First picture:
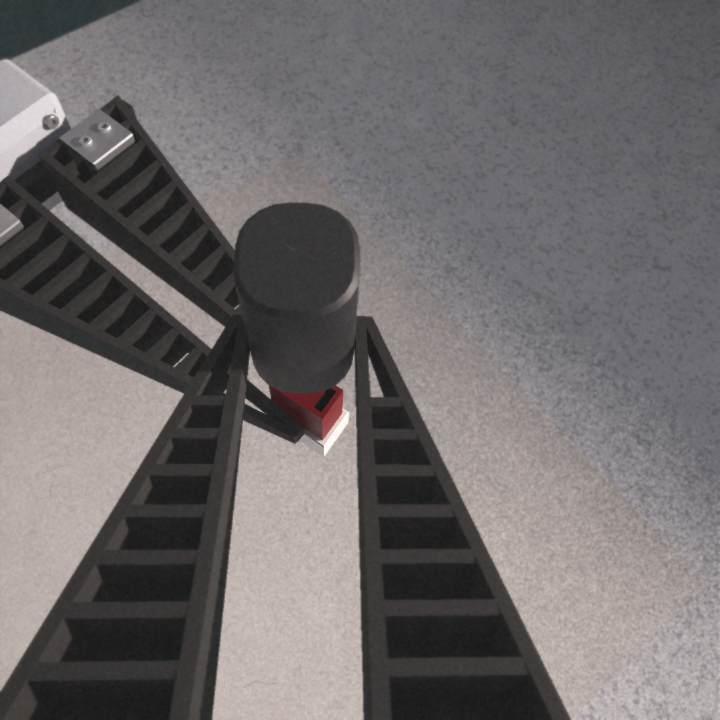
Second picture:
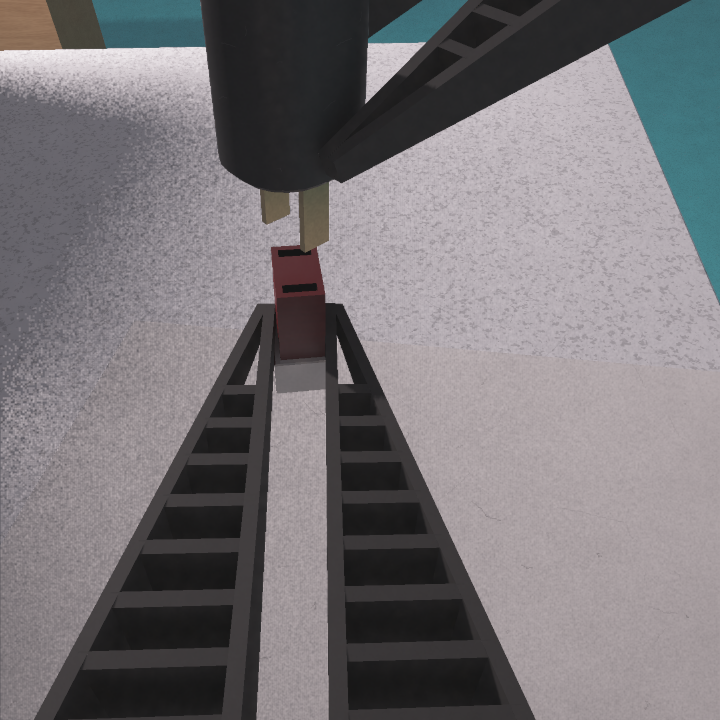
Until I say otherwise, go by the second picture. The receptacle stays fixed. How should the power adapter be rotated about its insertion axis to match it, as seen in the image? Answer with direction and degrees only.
clockwise 33.8 degrees

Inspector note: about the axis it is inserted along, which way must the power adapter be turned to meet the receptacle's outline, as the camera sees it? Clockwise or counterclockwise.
clockwise

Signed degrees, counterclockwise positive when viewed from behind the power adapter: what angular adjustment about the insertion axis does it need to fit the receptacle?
-33.8
